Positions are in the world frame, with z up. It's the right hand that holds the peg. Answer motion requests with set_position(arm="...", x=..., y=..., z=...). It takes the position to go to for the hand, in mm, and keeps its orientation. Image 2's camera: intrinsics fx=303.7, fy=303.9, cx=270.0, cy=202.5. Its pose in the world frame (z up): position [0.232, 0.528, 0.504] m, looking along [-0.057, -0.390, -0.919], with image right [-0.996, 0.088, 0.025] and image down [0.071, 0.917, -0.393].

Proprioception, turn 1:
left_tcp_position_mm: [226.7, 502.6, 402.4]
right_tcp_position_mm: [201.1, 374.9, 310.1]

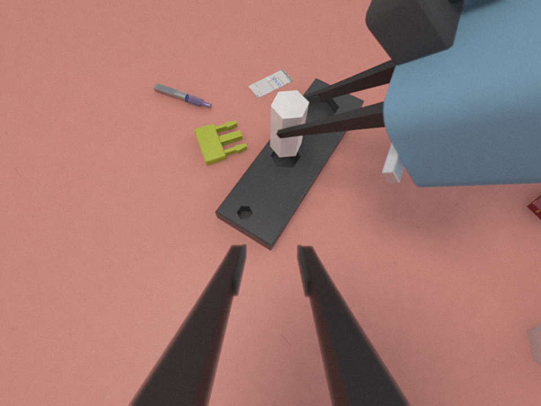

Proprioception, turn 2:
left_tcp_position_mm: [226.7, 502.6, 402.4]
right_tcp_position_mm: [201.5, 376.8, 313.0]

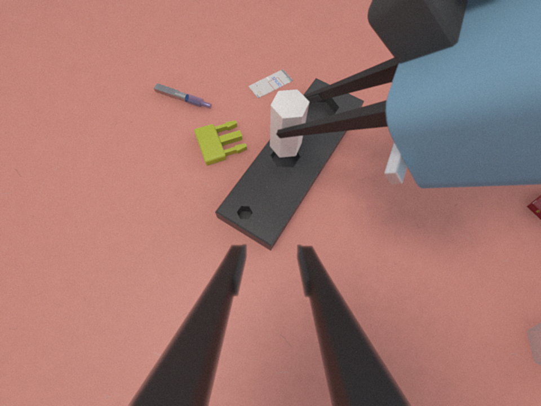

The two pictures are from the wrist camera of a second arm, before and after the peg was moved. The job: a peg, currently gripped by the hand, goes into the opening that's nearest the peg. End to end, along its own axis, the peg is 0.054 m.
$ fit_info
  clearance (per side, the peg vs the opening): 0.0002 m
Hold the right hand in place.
set_position(arm="right", x=201.5, y=376.8, z=313.0)
